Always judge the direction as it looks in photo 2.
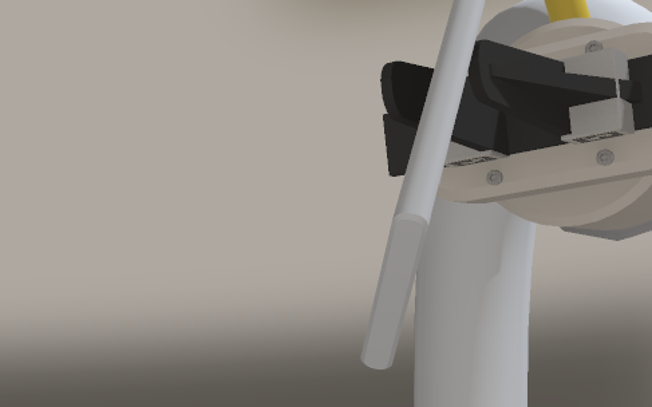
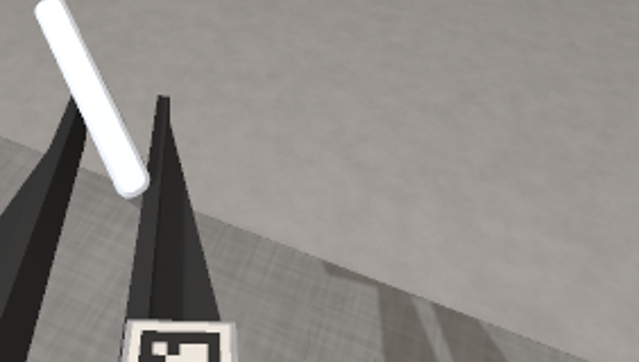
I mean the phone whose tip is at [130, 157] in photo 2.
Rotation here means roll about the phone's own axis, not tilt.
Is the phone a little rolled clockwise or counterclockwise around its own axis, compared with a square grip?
counterclockwise
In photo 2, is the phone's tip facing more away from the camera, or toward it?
away
